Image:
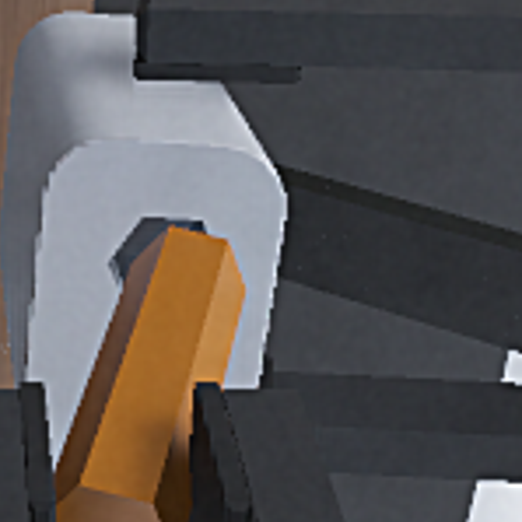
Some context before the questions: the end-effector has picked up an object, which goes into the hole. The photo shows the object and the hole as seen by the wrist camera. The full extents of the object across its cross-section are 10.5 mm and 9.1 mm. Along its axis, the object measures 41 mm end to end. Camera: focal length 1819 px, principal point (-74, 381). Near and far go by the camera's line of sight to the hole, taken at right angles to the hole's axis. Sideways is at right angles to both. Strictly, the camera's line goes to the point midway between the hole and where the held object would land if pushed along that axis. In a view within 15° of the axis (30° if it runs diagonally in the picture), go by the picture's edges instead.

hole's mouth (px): (166, 267)
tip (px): (188, 276)
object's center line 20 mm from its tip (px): (153, 391)
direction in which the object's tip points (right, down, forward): [0.26, -0.51, 0.82]
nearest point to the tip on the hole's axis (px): (178, 300)
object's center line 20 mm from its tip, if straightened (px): (222, 362)
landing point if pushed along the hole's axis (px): (176, 244)
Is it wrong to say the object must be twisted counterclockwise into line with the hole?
No
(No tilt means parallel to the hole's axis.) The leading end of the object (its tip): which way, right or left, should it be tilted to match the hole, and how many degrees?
Left, 17°
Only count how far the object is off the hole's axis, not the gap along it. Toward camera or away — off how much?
1.8 mm toward the camera.
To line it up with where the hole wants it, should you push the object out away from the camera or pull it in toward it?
Push out
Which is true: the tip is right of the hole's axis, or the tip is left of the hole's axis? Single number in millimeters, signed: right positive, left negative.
1.6
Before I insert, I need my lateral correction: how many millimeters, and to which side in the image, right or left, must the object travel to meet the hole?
1.6 mm, left
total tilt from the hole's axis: 17°
